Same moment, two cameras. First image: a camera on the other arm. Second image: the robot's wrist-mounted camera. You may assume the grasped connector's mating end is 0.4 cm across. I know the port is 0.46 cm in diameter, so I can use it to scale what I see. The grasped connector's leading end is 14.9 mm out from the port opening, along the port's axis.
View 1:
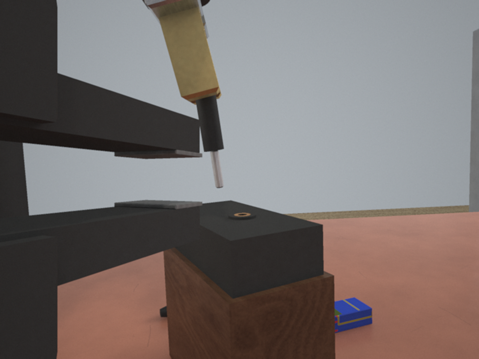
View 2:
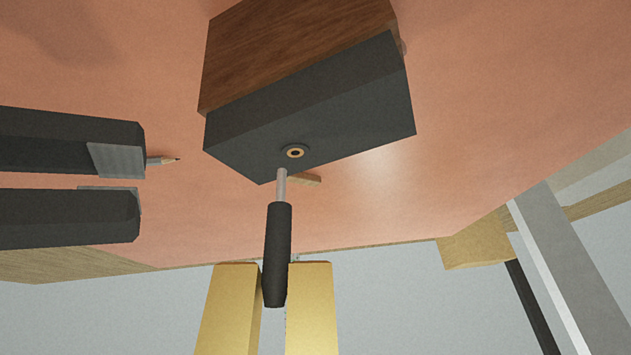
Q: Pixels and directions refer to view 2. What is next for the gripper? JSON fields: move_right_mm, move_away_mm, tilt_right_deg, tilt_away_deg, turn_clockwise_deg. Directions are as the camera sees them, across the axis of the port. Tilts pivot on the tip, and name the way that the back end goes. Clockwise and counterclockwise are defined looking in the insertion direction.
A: {"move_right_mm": 6.5, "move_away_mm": 10.3, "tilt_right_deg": 5, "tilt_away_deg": 6, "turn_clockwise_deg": 0}
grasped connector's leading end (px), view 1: (219, 187)
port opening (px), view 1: (242, 214)
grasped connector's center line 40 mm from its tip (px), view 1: (206, 102)
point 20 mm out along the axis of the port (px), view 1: (240, 174)
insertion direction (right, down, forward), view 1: [0.04, 1.00, 0.08]
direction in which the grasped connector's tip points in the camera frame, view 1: [0.14, 0.98, 0.17]
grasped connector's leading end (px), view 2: (282, 169)
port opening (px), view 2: (295, 152)
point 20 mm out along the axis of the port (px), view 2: (298, 189)
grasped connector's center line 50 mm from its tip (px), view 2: (274, 296)
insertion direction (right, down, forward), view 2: [-0.11, -0.88, 0.47]
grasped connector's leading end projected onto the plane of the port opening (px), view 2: (280, 141)
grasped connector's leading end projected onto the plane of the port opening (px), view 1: (221, 218)
